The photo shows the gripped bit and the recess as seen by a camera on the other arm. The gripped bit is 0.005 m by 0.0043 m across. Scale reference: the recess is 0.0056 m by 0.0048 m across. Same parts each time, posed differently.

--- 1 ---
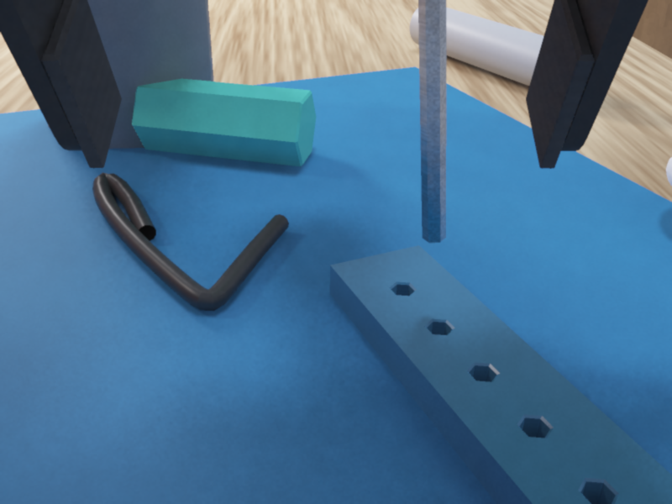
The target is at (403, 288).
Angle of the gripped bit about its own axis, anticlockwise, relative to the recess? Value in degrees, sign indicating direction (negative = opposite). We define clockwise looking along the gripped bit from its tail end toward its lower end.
+0.2

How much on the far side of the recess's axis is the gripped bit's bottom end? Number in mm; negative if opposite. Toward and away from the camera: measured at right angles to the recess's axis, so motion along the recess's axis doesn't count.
-8

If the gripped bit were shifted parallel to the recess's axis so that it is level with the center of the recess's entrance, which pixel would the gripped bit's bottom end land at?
(426, 311)

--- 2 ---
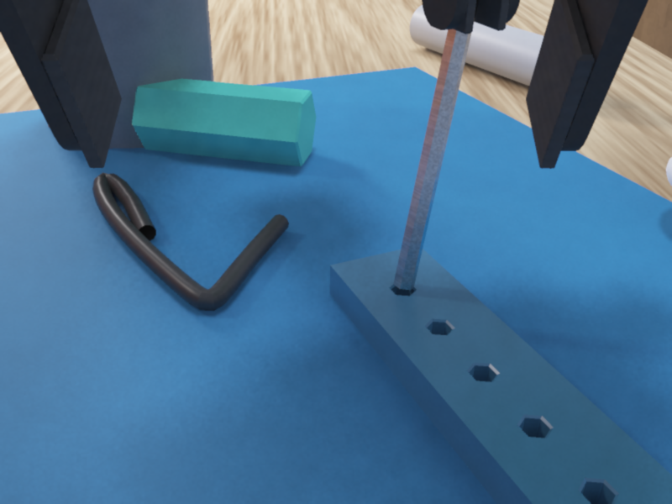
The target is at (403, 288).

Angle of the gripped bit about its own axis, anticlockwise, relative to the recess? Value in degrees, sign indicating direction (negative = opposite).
+8.5

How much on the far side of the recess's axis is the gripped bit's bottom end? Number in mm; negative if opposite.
0

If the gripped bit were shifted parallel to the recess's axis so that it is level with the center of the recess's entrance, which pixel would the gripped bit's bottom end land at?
(403, 288)

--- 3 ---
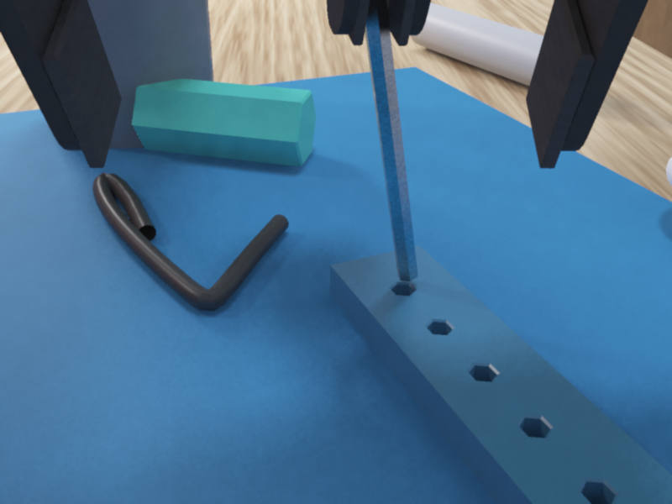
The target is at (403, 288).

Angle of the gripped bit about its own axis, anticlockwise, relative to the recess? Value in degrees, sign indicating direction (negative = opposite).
-15.8

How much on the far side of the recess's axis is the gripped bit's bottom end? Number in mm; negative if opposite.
+2

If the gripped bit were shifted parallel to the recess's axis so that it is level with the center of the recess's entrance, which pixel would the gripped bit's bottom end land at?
(407, 283)

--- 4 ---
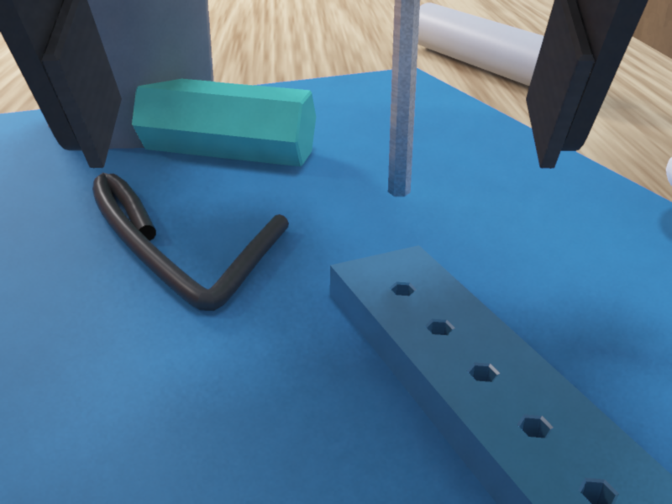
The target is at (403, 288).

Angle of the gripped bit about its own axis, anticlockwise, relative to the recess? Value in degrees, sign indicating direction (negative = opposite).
+2.0

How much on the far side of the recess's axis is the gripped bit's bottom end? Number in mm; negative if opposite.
+3

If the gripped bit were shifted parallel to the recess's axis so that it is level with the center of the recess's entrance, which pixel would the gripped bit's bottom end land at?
(392, 281)

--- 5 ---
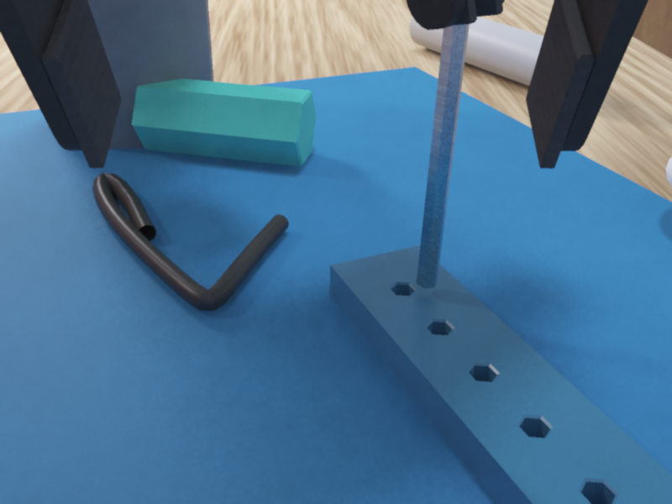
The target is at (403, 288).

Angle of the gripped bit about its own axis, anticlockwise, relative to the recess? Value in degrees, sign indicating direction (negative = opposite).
+13.7

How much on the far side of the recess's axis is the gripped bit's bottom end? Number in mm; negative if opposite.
0

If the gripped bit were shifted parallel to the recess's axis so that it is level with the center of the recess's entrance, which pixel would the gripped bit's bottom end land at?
(425, 292)
